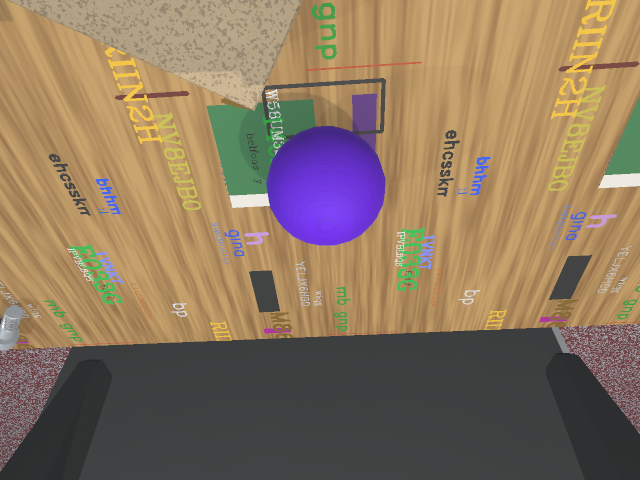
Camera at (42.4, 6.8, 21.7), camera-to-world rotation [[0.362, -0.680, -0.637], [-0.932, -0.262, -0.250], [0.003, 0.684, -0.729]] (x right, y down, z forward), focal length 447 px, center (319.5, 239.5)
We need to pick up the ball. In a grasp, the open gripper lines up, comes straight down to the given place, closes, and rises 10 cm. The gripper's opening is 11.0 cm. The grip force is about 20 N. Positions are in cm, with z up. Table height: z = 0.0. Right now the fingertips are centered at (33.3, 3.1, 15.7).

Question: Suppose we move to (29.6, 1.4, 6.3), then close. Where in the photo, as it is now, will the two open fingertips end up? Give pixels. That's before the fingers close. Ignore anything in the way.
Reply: (210, 233) and (447, 229)

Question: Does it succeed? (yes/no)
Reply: no
